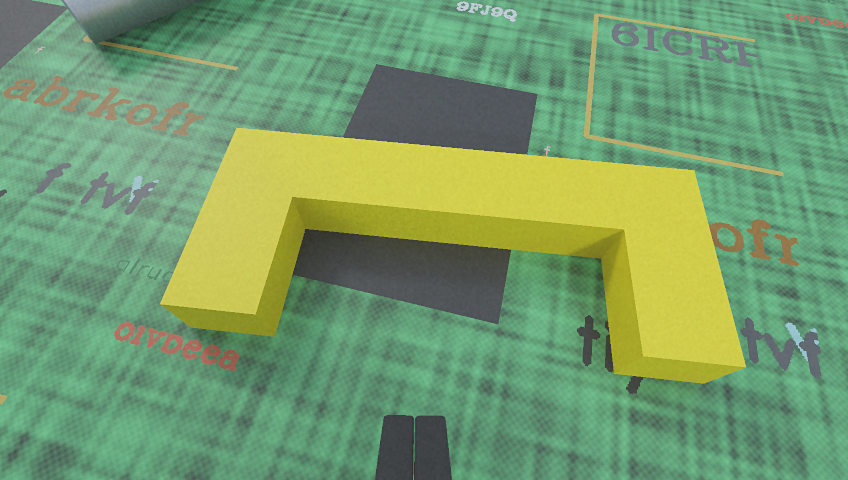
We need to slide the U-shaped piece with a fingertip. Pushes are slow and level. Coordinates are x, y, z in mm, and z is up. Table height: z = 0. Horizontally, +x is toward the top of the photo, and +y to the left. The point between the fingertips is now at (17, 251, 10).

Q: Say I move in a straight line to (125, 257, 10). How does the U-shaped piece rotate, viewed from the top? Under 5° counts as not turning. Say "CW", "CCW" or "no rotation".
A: CW
